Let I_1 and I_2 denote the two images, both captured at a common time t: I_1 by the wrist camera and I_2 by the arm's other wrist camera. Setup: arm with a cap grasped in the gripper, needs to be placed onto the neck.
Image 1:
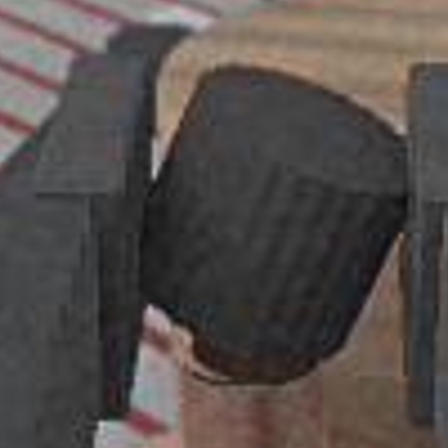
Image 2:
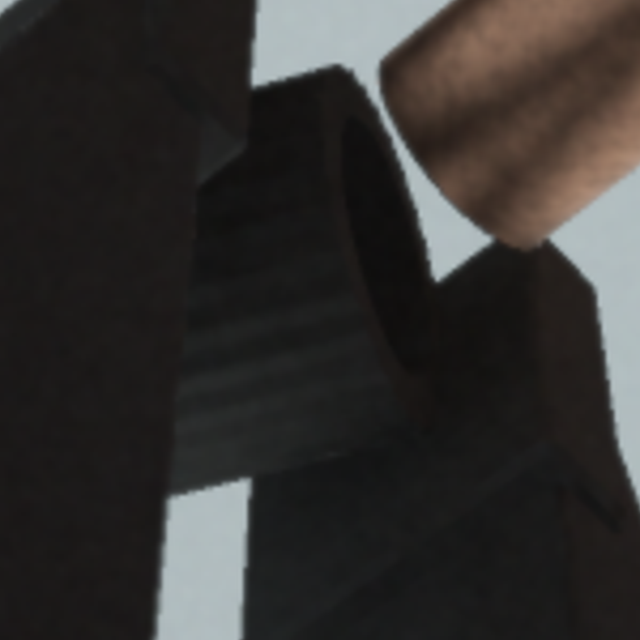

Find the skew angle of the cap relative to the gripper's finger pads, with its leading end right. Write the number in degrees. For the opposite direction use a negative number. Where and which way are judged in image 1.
-22
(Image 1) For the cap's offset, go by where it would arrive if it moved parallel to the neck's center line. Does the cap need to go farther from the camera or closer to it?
Farther from the camera, by 1.4 mm.
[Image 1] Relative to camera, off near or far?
Near
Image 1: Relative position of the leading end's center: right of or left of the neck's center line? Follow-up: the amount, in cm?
0.10 cm left
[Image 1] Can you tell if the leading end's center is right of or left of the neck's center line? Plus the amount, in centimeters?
0.10 cm left
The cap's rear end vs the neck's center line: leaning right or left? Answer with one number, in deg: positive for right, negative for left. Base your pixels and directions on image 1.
+24
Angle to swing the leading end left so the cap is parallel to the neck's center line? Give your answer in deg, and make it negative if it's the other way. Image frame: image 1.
-24
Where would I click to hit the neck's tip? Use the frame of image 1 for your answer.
(251, 345)
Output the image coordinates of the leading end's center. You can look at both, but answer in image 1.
(236, 294)
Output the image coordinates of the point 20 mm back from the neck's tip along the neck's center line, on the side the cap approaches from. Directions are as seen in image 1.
(243, 112)
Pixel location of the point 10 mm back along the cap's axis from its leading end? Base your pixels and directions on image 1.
(286, 183)
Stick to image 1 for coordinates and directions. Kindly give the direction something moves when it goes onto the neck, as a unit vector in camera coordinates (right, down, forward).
[0.02, 0.92, 0.39]
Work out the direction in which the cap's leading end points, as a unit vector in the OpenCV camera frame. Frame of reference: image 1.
[-0.39, 0.86, 0.33]
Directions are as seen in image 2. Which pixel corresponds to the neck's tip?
(457, 152)
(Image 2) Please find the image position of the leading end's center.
(386, 246)
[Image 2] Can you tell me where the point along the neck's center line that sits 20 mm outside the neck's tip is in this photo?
(162, 387)
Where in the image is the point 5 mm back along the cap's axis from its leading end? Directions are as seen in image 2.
(289, 272)
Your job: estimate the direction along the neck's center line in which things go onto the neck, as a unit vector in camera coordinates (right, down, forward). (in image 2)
[0.72, -0.60, -0.34]
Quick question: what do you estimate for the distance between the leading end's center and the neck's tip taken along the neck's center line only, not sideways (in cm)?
0.55
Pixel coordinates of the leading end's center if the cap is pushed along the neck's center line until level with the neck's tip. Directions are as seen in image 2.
(471, 179)
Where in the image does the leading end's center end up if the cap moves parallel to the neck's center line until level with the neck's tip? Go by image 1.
(238, 355)
